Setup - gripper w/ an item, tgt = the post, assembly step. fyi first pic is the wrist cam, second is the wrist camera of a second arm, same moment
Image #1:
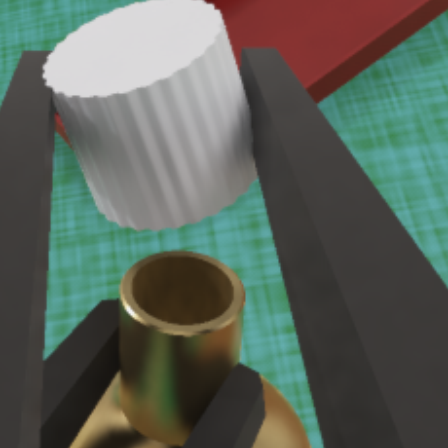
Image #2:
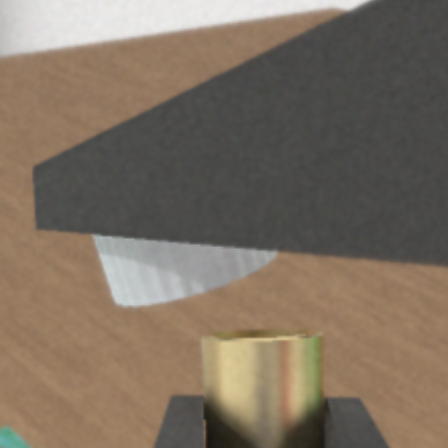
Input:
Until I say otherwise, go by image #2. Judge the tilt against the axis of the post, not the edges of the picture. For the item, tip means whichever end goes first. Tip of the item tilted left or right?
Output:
Right
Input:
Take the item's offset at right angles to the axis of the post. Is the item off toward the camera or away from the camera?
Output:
away from the camera
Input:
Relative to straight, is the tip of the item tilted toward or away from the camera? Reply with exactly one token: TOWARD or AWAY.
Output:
AWAY
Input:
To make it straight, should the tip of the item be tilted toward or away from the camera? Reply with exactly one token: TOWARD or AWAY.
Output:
TOWARD
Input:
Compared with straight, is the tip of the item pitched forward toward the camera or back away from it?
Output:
The tip is pitched back away from the camera.
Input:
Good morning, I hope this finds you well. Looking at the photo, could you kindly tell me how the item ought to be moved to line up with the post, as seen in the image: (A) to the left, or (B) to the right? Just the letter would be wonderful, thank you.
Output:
B
